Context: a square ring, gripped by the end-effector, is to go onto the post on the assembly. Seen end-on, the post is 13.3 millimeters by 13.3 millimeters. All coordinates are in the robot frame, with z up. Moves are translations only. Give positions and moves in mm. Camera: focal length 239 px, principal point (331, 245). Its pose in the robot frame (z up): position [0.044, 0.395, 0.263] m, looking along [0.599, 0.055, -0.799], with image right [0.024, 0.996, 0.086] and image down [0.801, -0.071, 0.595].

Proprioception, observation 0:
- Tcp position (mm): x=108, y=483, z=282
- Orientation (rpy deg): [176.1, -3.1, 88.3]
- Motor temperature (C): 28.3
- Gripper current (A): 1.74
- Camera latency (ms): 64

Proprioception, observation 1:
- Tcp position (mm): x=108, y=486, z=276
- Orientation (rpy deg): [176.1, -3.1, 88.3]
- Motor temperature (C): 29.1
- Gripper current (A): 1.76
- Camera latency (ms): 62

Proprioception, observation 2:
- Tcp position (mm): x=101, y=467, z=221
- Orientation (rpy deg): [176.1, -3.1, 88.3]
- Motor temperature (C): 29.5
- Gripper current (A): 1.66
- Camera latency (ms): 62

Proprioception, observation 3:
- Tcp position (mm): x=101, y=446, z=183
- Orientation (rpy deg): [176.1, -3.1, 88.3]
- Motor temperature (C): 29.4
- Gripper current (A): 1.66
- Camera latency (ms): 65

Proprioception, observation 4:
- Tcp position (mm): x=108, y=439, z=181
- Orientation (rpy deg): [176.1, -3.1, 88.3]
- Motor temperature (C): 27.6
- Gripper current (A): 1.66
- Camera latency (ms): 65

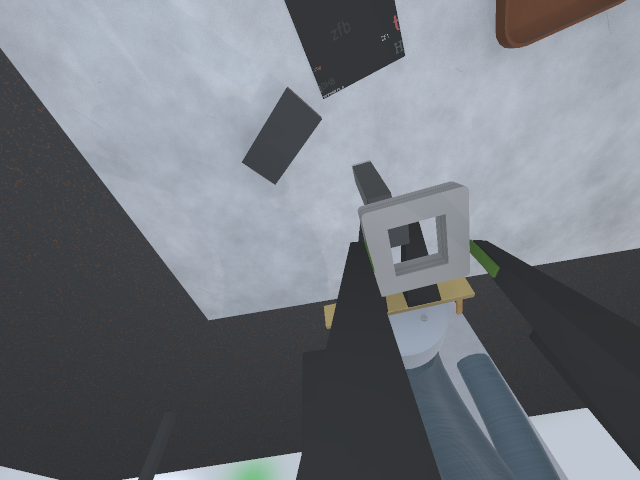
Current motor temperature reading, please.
27.6 C

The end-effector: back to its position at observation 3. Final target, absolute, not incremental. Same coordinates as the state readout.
x=101, y=446, z=183

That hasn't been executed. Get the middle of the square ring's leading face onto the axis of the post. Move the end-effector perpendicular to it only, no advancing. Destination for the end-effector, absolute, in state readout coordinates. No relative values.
x=110, y=433, z=181
